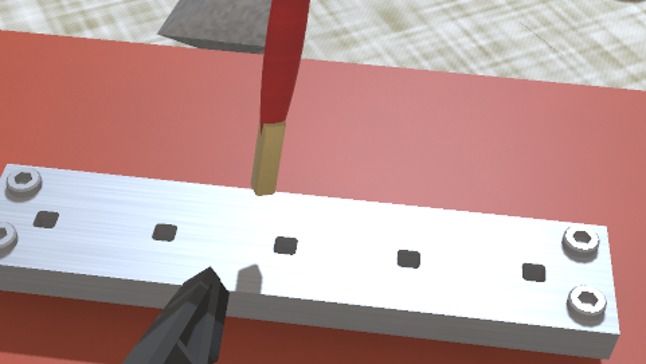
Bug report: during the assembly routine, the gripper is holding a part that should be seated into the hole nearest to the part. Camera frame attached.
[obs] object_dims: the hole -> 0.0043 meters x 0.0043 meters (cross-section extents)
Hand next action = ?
Tilt the part's top 7 degrees left and 7 degrees closer to the camera, pivoting on its tip. Twist it 28 degrees clockwise, as seen from its top. Shift the part 4 mm right and 3 mm closer to the camera. Then push it straight in.
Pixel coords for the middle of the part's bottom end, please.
(262,189)
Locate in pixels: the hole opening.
(285,245)
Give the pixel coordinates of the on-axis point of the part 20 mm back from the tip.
(276,95)
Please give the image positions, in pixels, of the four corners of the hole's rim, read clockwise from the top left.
(275,235), (298,238), (295,255), (272,252)
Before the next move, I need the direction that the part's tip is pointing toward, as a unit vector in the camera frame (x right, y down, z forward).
[-0.14, 0.76, 0.64]
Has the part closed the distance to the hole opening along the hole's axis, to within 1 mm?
no
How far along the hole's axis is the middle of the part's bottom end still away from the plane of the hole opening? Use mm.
12 mm
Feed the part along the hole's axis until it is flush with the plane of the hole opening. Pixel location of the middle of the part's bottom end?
(263,233)
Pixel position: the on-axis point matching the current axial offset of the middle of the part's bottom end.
(286,201)
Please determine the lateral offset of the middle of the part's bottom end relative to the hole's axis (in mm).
5
